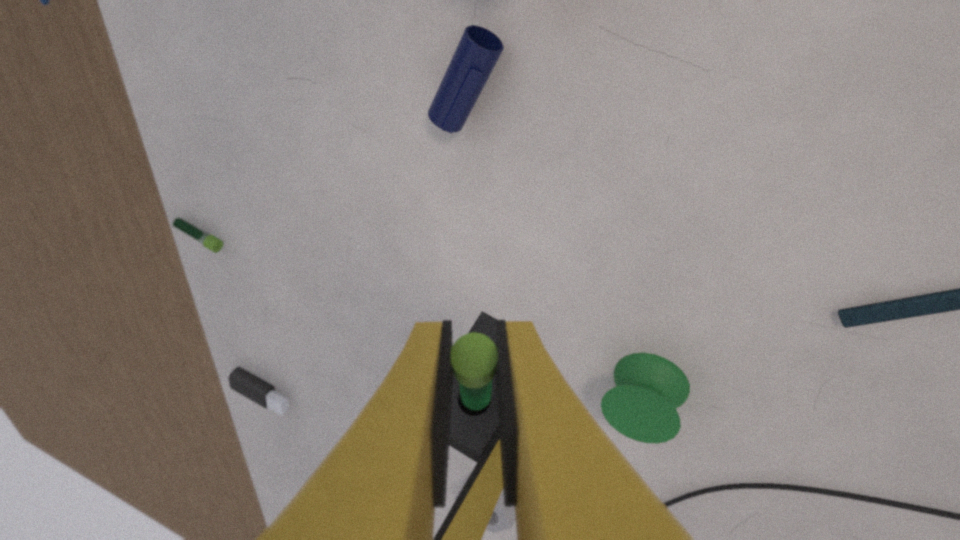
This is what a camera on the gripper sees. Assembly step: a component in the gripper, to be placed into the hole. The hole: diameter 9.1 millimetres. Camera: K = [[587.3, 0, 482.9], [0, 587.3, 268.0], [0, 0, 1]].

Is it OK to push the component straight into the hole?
Yes. It's lined up and straight, so push it straight in.

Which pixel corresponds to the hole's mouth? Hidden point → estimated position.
(474, 398)

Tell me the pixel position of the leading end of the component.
(476, 395)

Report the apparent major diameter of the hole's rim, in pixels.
34 px

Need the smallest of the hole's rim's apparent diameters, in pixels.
34 px

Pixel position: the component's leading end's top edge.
(476, 381)

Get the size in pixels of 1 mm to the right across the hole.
3.8

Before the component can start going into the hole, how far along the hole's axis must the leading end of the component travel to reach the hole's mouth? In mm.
Hard to tell from nearly end-on: about 0 to 12 mm. A side view would settle it.

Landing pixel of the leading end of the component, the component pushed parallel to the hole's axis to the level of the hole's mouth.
(476, 398)

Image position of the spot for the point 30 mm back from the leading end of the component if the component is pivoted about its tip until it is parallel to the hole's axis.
(476, 360)

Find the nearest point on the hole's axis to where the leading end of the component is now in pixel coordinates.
(474, 395)
